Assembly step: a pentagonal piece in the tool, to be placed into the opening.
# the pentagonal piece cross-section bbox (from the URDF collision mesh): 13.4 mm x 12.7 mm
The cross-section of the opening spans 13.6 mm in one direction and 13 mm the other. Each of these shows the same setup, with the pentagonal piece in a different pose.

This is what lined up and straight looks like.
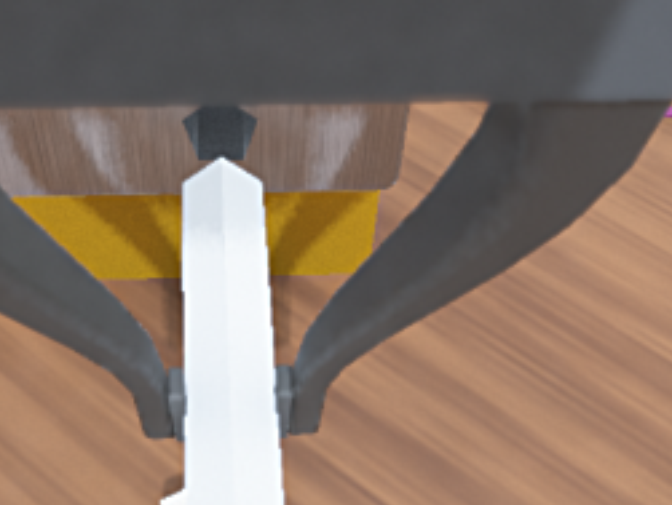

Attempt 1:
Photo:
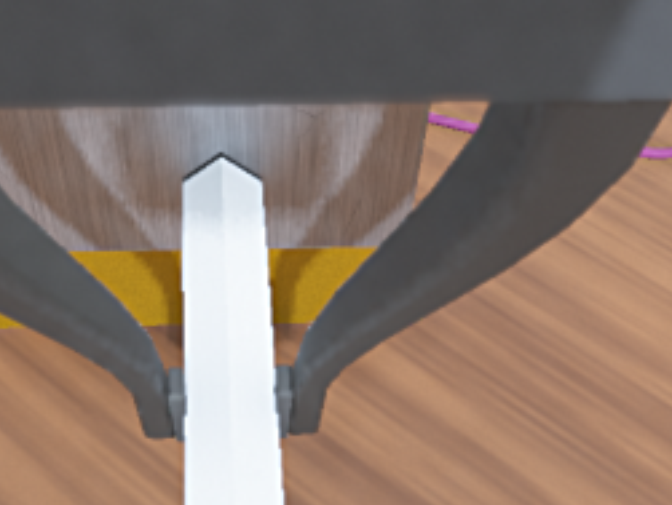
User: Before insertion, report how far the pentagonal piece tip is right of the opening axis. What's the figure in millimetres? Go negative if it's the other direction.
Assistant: +0.1
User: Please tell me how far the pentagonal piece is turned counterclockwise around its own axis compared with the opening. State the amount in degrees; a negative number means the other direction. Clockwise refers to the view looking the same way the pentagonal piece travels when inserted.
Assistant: 0.0
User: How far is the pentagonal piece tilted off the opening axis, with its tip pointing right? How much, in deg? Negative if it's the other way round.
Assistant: -0.5

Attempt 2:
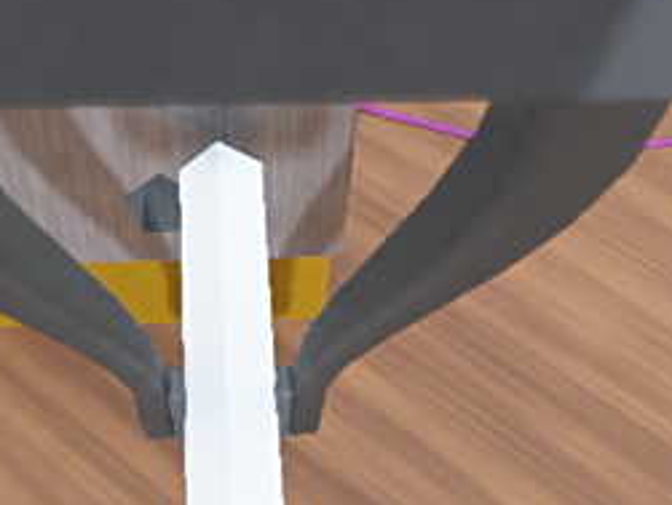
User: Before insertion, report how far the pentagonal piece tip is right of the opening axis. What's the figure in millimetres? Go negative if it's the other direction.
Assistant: +10.5
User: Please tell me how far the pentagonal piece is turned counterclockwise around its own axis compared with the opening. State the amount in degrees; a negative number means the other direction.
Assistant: +4.9
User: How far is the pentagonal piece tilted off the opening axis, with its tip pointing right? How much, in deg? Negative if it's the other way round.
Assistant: -0.2

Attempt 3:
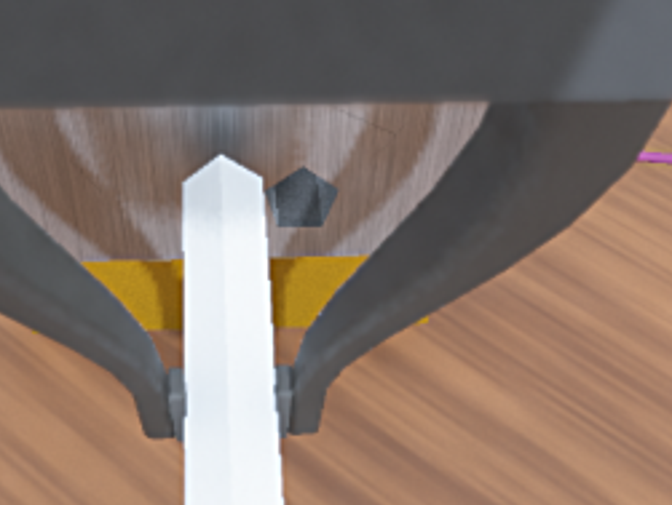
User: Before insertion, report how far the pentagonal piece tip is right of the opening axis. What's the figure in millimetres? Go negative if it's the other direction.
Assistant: -13.6
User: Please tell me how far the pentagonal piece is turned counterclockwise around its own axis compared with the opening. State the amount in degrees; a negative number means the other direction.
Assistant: +2.5
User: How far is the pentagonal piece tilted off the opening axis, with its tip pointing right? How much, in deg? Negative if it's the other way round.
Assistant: +0.2

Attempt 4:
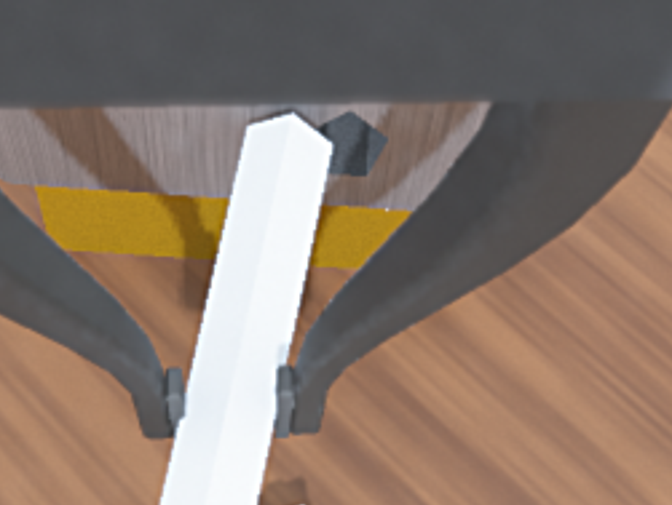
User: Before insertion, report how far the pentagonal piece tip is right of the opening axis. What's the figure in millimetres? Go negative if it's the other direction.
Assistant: -9.2
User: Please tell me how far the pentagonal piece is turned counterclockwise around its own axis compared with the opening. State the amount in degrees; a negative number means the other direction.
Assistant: -2.5
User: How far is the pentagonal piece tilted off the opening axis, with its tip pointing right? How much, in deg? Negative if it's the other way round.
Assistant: +8.6
